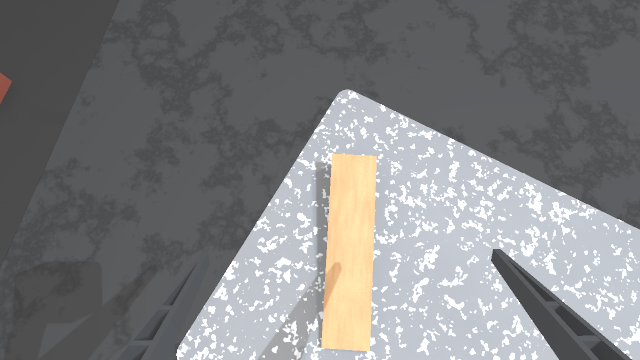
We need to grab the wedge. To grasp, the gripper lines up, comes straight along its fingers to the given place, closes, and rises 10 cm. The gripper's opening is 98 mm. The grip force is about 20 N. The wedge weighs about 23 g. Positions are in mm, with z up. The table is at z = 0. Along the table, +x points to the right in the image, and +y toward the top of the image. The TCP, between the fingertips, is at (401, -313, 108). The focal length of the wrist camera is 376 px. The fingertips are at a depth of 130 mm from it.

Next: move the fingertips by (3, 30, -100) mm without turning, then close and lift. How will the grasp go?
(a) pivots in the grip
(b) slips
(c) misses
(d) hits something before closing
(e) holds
e

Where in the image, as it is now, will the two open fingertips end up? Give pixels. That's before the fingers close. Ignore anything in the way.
(264, 229) and (421, 227)

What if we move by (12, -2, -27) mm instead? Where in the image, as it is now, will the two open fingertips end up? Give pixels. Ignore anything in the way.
(255, 271) and (492, 268)

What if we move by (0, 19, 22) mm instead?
(194, 185) and (513, 181)

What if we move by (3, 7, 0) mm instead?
(219, 237) and (498, 234)
